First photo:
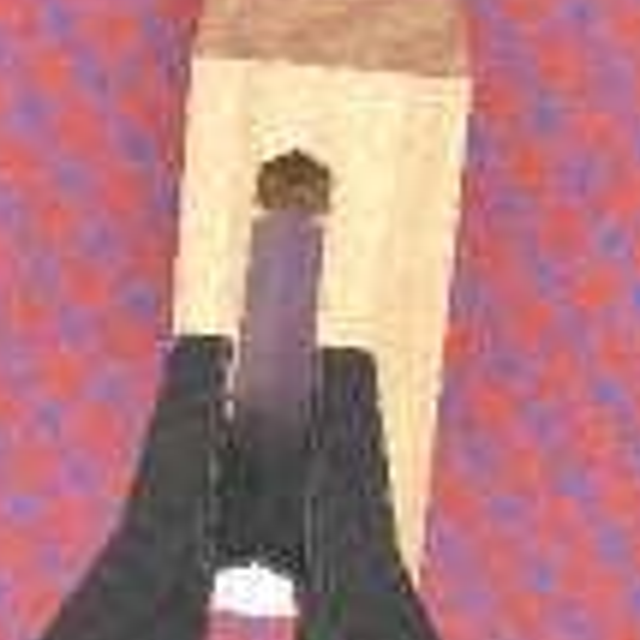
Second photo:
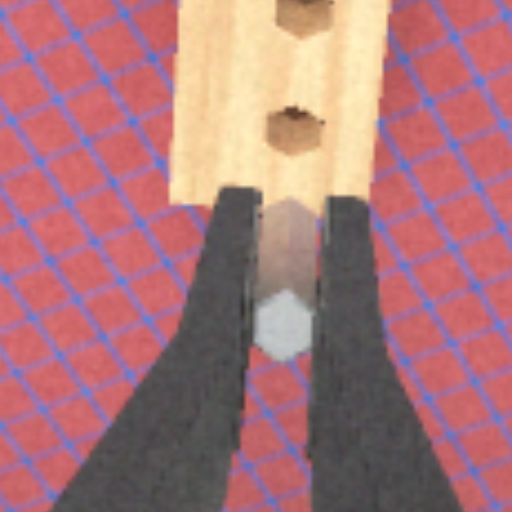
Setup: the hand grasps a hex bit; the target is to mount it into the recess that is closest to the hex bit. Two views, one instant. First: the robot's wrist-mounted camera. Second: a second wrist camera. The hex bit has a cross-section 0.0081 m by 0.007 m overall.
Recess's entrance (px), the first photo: (294, 189)
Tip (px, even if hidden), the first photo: (287, 233)
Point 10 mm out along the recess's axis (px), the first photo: (290, 233)
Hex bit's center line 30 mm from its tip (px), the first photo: (261, 506)
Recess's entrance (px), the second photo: (293, 133)
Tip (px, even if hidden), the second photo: (287, 225)
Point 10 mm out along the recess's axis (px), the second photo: (289, 176)
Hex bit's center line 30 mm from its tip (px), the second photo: (284, 303)
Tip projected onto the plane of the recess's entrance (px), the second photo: (294, 151)
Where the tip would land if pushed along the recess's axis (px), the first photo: (293, 161)
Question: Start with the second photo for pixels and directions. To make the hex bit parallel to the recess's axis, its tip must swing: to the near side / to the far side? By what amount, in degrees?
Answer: Near side, 22°
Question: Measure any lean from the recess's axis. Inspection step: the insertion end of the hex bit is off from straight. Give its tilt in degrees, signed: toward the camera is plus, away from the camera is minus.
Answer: -22°
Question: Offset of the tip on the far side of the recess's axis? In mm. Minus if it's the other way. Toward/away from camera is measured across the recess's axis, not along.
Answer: 3.0
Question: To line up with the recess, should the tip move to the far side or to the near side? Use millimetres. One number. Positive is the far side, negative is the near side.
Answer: -3.0
